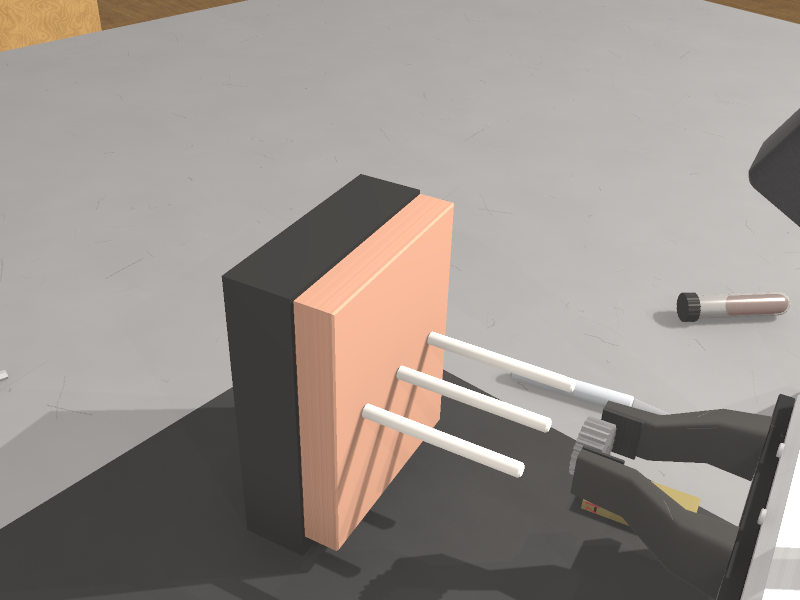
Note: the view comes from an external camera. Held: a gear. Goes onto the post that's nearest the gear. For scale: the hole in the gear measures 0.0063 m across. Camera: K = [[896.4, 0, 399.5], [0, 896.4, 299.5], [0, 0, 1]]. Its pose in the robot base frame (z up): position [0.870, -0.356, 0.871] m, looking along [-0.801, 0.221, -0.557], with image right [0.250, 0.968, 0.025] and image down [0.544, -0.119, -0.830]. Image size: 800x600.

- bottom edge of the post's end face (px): (547, 431)
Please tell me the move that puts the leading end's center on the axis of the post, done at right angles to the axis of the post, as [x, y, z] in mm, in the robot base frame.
[0.1, -0.1, 3.6]
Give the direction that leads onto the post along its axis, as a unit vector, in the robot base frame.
[-0.68, -0.73, 0.00]
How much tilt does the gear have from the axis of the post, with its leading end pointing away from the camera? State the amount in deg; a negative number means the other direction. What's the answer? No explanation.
1
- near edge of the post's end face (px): (548, 425)
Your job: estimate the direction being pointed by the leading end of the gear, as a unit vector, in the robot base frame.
[-0.69, -0.72, -0.01]
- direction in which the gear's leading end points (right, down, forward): [-0.87, -0.28, 0.40]
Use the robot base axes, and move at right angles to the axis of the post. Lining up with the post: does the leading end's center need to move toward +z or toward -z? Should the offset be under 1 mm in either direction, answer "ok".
+z
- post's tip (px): (549, 426)
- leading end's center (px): (580, 444)
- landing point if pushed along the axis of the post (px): (548, 433)
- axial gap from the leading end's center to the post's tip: 12.0 mm
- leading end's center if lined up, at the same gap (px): (581, 437)
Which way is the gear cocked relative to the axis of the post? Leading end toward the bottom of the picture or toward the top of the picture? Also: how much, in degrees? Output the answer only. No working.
0°
